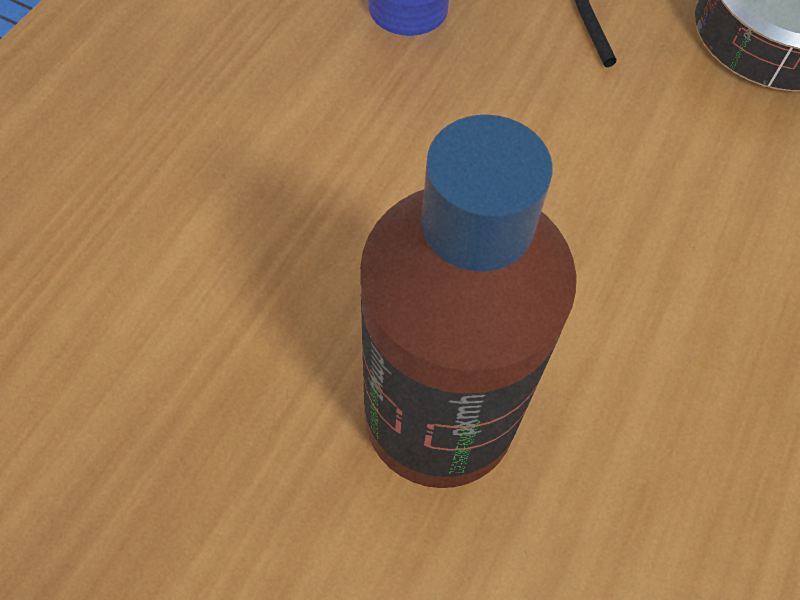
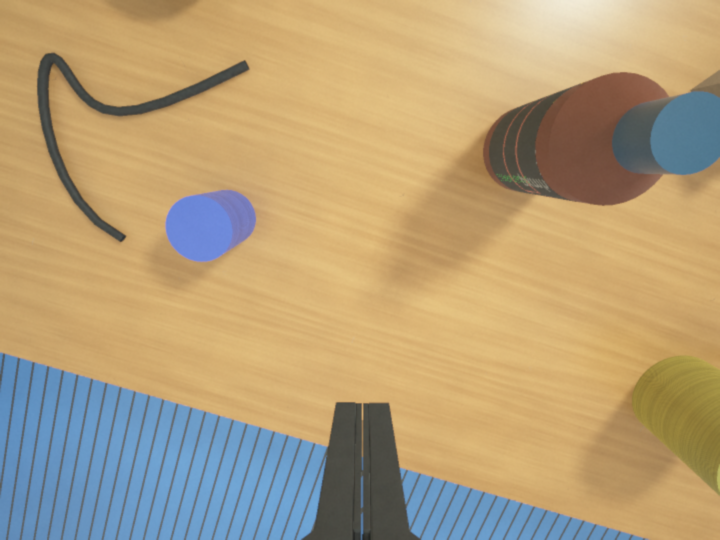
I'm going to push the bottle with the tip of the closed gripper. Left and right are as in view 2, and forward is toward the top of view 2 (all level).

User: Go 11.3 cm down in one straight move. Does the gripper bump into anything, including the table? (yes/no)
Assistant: no
